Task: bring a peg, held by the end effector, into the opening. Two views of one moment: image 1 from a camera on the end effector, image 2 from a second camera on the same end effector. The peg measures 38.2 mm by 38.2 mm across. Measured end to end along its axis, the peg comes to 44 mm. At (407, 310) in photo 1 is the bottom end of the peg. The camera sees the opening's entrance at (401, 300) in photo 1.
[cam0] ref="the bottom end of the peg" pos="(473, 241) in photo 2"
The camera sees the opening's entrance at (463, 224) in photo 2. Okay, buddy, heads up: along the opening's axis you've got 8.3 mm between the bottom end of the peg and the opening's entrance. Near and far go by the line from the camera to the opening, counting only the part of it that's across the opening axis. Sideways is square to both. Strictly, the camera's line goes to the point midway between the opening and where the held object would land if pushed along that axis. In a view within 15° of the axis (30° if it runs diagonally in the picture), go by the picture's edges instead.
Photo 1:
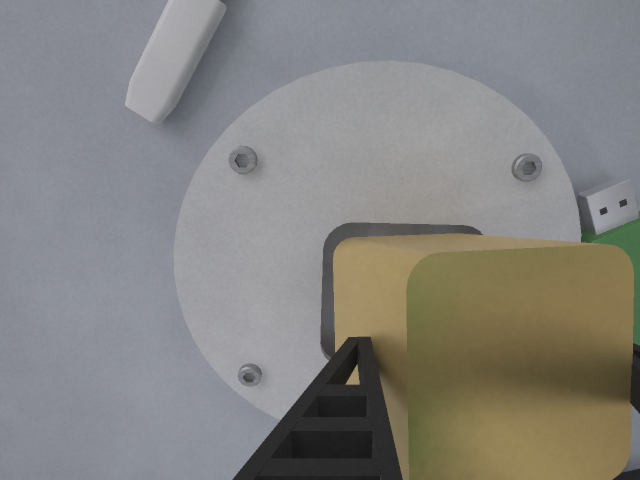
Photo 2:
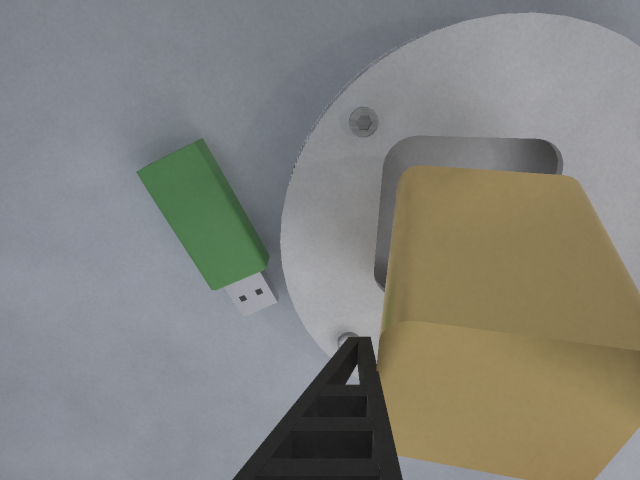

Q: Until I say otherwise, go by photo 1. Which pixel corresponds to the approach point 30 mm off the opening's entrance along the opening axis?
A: (428, 366)

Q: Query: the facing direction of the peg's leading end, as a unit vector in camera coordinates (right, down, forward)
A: [-0.20, -0.05, 0.98]

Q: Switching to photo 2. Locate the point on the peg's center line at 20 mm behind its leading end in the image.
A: (481, 302)

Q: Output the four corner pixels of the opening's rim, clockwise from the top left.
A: (385, 134), (570, 139), (529, 300), (371, 296)

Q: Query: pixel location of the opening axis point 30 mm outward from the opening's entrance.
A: (513, 280)

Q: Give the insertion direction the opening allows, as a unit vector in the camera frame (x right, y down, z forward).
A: [0.00, -0.39, 0.92]

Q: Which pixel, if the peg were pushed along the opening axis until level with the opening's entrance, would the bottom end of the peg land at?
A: (462, 228)

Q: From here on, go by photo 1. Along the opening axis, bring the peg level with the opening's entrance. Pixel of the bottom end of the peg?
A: (401, 296)

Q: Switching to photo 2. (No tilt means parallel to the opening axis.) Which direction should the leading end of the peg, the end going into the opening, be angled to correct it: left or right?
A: left

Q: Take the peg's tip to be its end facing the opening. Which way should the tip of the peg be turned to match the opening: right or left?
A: Left

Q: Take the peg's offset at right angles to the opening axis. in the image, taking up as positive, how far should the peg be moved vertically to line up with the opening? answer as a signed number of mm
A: +1.3 mm

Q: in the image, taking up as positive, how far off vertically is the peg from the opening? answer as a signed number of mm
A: -1.3 mm

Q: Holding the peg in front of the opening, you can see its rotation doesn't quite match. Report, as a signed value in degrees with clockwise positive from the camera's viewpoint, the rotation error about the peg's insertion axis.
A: -2 degrees

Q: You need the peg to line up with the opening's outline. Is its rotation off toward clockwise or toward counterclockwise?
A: It's off toward counterclockwise.

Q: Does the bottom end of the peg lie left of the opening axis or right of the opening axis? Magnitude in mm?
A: 0.0 mm

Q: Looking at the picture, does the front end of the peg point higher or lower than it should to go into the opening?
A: higher

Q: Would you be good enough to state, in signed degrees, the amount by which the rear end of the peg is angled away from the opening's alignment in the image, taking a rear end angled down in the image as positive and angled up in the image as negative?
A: +15°

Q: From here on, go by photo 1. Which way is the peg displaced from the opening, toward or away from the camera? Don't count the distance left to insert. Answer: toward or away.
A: toward
